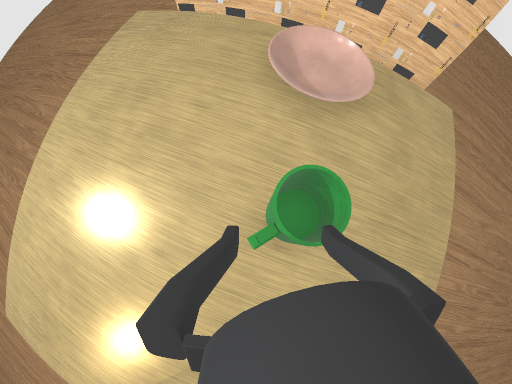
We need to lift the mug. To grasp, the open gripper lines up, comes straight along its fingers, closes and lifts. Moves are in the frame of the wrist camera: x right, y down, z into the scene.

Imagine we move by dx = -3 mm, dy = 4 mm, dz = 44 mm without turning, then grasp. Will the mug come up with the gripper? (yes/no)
no

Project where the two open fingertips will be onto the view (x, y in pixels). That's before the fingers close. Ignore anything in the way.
[239, 230] and [305, 230]

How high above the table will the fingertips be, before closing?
61 mm

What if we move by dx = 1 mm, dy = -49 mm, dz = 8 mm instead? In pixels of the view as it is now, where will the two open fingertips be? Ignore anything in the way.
[241, 170] and [320, 172]

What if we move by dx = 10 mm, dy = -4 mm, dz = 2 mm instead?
[252, 230] and [332, 229]

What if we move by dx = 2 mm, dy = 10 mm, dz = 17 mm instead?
[243, 242] and [317, 242]

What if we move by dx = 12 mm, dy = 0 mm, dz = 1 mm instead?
[254, 234] and [335, 233]

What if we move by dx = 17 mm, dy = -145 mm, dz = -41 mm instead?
[262, 27] and [349, 38]

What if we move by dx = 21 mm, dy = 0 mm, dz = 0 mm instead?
[267, 235] and [346, 233]

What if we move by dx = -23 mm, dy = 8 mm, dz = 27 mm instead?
[215, 238] and [287, 239]

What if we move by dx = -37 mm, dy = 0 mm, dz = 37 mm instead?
[203, 226] and [271, 227]
